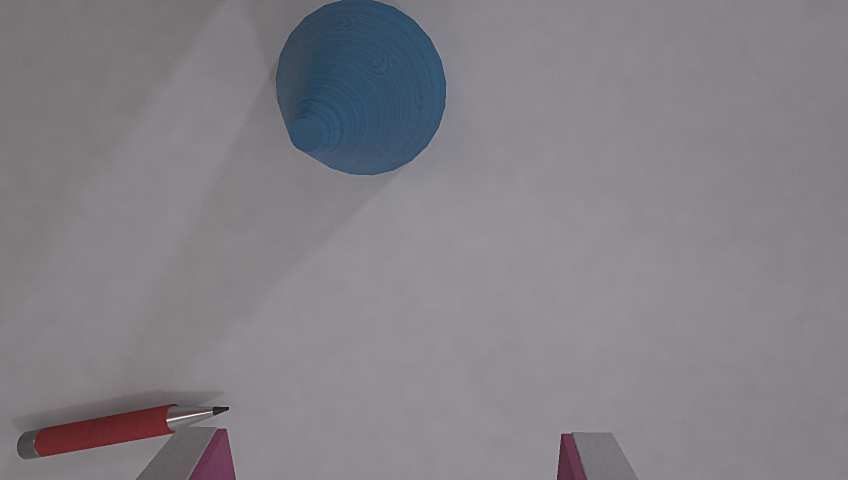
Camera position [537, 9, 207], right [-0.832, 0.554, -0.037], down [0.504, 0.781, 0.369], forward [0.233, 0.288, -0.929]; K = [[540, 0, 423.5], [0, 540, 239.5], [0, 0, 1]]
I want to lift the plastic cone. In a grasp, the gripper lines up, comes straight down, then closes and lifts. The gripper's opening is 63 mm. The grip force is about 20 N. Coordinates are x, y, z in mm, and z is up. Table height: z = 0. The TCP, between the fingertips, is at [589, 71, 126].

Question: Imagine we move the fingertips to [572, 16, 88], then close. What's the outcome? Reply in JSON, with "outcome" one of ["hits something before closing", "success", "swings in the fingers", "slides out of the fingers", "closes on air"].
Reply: {"outcome": "closes on air"}
